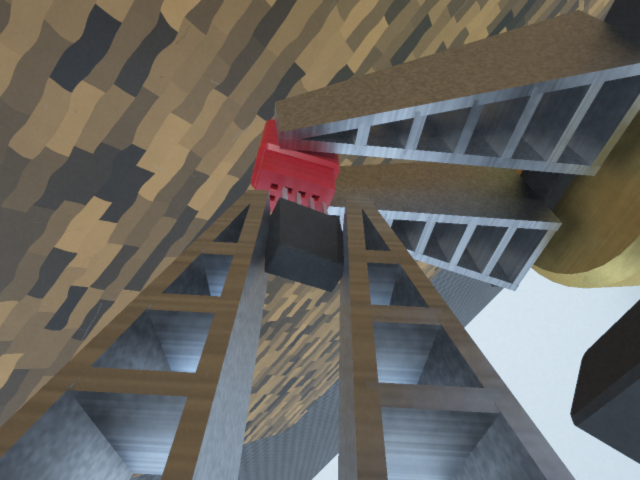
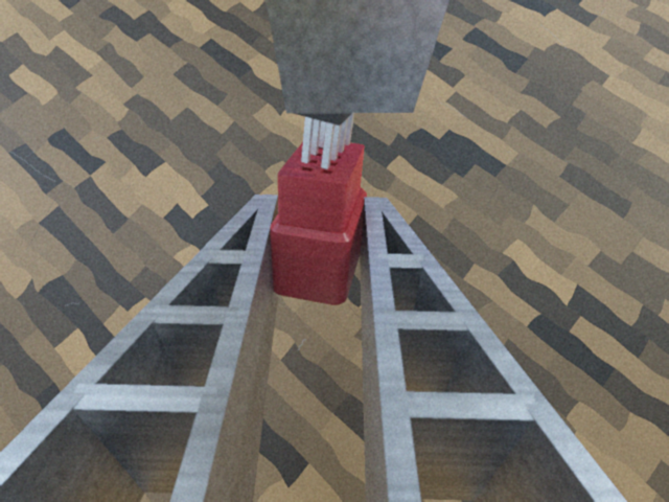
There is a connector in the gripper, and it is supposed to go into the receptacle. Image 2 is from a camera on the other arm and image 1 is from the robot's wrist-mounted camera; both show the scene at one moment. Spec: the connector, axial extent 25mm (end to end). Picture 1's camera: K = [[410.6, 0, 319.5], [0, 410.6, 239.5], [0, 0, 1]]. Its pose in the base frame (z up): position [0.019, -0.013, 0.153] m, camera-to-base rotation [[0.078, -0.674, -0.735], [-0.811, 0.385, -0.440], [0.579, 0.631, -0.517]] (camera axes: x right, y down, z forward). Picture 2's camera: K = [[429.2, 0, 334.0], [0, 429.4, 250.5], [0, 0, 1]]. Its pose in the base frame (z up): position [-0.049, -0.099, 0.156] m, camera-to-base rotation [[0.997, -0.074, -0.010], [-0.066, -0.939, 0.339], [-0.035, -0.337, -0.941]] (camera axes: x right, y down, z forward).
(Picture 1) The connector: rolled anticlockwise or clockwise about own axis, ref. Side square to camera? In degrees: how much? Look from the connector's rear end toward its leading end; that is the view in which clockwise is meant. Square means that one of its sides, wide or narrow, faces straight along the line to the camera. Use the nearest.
clockwise, 29°
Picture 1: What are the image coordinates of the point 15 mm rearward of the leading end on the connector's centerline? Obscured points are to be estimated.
[304, 238]
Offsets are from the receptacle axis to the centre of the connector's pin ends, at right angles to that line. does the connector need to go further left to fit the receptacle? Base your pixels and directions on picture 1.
yes
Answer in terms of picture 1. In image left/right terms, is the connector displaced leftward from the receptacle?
No
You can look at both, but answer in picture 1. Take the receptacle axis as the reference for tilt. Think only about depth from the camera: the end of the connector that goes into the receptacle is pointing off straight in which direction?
Away from the camera
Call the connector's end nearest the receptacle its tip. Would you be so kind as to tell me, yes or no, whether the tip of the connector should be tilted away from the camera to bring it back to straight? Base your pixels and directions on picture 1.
No
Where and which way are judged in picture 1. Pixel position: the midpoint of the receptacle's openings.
[292, 198]
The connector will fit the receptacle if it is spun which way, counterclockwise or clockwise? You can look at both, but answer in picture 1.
counterclockwise
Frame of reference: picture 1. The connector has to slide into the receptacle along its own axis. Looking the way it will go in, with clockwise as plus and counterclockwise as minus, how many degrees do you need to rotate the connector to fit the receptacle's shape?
-8°
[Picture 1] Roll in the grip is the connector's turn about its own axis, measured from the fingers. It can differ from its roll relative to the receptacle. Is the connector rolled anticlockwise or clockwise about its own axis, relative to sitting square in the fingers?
clockwise
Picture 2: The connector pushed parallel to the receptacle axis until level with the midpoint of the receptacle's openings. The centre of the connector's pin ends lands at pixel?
[326, 163]
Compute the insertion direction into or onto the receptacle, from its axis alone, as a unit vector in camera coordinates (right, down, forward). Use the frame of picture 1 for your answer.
[0.00, -0.65, 0.76]
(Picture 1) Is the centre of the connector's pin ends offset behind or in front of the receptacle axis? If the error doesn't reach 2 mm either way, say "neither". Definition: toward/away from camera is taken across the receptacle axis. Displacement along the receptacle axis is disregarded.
neither
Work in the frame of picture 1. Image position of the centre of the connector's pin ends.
[301, 202]
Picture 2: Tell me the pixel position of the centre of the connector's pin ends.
[327, 152]
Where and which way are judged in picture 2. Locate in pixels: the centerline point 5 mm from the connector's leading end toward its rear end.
[330, 124]
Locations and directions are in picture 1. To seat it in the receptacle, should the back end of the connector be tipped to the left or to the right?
left
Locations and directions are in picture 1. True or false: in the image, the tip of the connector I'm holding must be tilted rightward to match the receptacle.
True
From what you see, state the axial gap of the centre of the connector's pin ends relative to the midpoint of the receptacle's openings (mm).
2.0 mm
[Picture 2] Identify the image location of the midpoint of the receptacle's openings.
[324, 158]
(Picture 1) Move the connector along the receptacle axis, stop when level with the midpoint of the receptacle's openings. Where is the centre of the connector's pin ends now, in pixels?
[301, 197]
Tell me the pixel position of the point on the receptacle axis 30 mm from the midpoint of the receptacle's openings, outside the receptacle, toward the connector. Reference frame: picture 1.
[285, 286]
